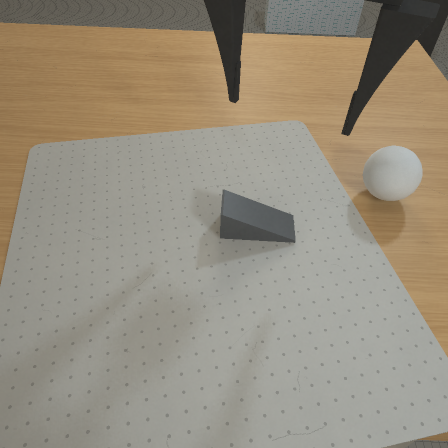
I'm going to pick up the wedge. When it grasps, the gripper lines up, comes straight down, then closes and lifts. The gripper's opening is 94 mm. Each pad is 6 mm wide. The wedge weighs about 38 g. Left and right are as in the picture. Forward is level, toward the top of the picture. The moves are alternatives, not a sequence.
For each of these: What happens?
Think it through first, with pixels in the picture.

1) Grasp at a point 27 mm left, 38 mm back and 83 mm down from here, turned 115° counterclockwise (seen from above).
Open fingertips: [250, 255] and [249, 182]
Their height above the table: 17 mm
Way in: clear.
The fingers overlap it by 6 mm from their tips.
Width at the pads: 32 mm
Once gripped, the pads press on it head-on.
Weight: about 38 g
Center of mass: [248, 219], 2 mm horizontally from the middle of where it's gripped
The pads can hold that.
Answer: It's held firmly, and lifts cleanly.

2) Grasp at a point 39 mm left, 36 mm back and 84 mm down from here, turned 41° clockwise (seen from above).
Open fingertips: [218, 184] and [258, 252]
Their height above the table: 16 mm
Way in: clear.
The fingers overlap it by 15 mm from their tips.
Width at the pads: 38 mm
Once gripped, the pads press on it about 25° from head-on.
Weight: about 38 g
Center of mass: [248, 219], 12 mm horizontally from the middle of where it's gripped
The pads can hold that.
Answer: It's held firmly, and lifts cleanly.

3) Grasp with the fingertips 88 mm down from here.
Open fingertips: [232, 178] and [319, 209]
Their height above the table: 11 mm
Way in: clear.
Between the pads: nothing. They close 17 mm to the side of it.
Answer: The fingers miss it, and close on air.

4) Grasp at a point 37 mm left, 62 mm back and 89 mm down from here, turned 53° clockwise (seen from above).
Open fingertips: [229, 203] and [250, 283]
Their height above the table: 11 mm
Way in: clear.
The fingers overlap it by 20 mm from their tips.
Width at the pads: 33 mm
Once gripped, the pads press on it about 5° from head-on.
Weight: about 38 g
Center of mass: [248, 219], 14 mm horizontally from the middle of where it's gripped
The pads can hold that.
Answer: It's held firmly, and lifts cleanly.

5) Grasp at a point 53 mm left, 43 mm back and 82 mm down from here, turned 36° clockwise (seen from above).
Open fingertips: [200, 187] and [246, 255]
Their height above the table: 18 mm
Way in: clear.
The fingers overlap it by 14 mm from their tips.
They meet a corner or a slope.
That's too steep for friction to hold.
Answer: It slips out as the fingers close.
